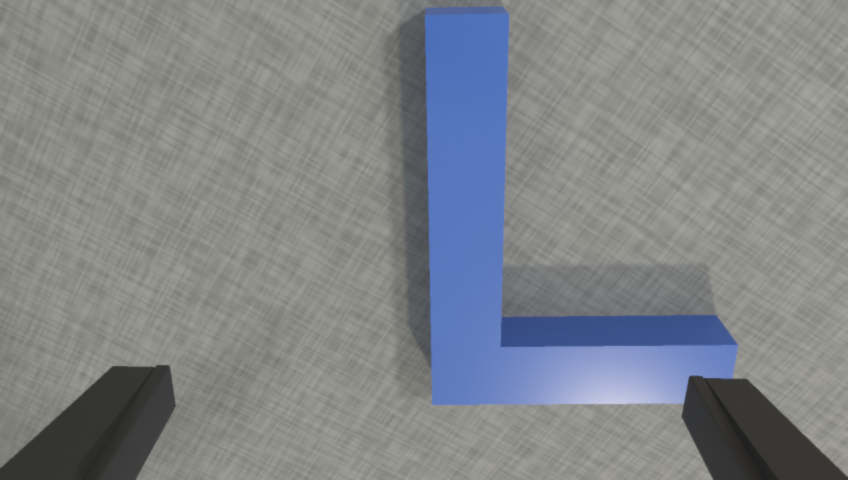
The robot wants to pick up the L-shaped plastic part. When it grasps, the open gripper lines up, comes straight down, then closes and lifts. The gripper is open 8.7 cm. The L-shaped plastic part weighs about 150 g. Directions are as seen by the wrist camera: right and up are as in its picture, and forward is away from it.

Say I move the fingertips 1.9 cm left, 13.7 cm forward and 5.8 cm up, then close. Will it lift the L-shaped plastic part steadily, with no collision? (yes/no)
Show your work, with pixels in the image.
Open fingertips: (253, 148) and (493, 152)
Their height above the table: 1.7 cm
Way in: a finger hits the L-shaped plastic part at (496, 147).
Answer: no

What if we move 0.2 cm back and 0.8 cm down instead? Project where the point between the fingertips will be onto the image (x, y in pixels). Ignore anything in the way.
(428, 443)

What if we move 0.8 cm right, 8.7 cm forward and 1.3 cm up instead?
(453, 282)

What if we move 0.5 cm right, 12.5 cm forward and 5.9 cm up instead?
(441, 144)

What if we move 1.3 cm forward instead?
(427, 375)
